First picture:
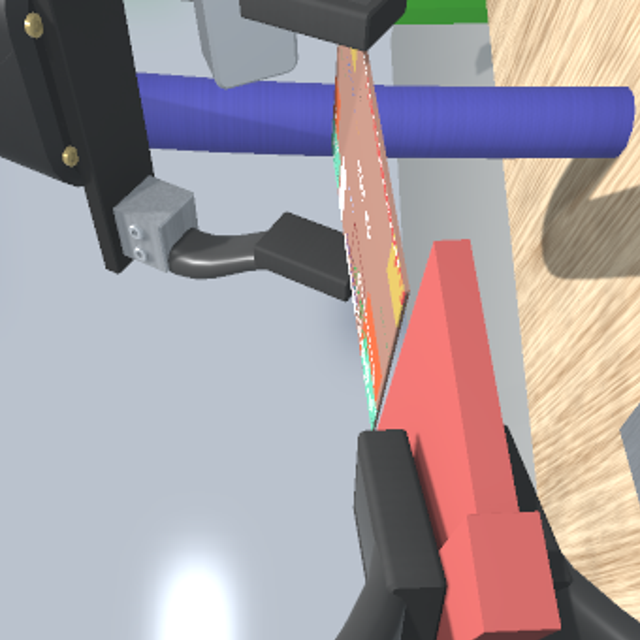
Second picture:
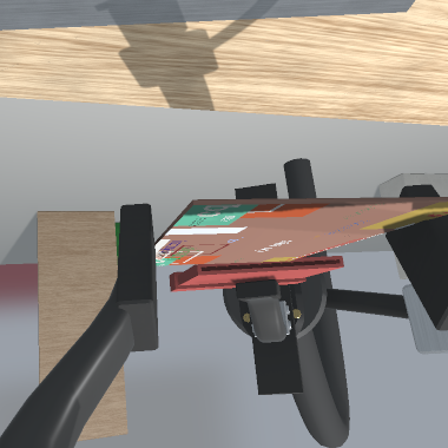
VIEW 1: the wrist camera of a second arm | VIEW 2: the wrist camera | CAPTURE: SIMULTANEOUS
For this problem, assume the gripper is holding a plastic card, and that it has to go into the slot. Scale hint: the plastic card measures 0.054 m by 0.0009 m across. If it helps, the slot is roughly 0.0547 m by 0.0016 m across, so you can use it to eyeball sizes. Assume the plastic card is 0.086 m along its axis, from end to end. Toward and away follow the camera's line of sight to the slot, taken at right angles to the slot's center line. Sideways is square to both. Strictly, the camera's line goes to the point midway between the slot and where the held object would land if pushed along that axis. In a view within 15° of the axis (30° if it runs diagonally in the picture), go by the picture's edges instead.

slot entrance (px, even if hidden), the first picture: (412, 357)
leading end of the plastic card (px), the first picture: (387, 373)
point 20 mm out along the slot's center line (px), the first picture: (398, 252)
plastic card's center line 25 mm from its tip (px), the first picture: (371, 267)
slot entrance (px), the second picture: (272, 265)
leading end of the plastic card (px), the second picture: (214, 262)
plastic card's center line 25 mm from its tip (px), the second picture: (237, 252)
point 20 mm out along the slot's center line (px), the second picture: (296, 256)
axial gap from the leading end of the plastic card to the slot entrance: 11 mm
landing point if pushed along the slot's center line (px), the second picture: (206, 267)
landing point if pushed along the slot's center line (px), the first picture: (393, 424)
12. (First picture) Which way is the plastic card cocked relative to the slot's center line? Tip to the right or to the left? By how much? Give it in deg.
1.7° right
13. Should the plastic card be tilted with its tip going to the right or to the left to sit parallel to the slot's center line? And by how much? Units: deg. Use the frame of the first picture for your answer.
1.7° left
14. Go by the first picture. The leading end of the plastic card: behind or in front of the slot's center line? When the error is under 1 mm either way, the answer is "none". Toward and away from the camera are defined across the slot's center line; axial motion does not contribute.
behind
